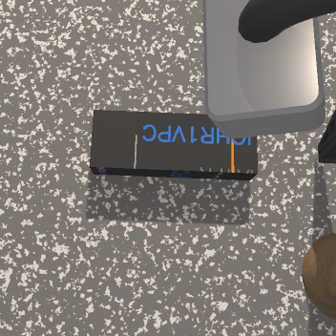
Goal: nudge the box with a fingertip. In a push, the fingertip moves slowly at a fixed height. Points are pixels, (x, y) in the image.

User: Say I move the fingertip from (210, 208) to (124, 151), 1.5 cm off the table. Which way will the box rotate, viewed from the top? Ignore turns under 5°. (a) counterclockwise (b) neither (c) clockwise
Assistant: c
